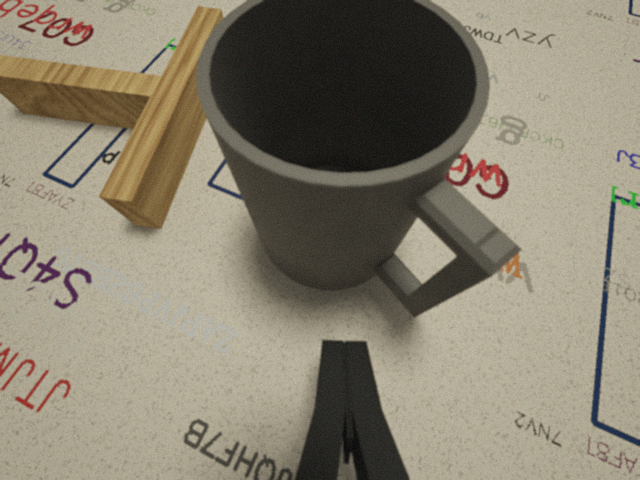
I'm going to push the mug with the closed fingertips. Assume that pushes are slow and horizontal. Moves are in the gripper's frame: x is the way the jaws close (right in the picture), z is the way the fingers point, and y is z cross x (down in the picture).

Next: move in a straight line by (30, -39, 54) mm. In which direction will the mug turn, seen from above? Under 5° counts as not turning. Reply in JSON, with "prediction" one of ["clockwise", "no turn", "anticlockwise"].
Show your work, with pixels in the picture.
The push goes from (343, 354) to (404, 210).
In the picture, it goes mostly up.
The center of mass is at (341, 188). Projected to the push's height, it's at (339, 204).
The push's line passes right of the center of mass.
Pushing up, right of the center of mass, turns it counterclockwise.
Answer: {"prediction": "anticlockwise"}

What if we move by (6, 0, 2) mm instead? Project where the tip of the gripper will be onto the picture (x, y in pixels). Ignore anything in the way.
(358, 350)

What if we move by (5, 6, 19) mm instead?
(351, 328)
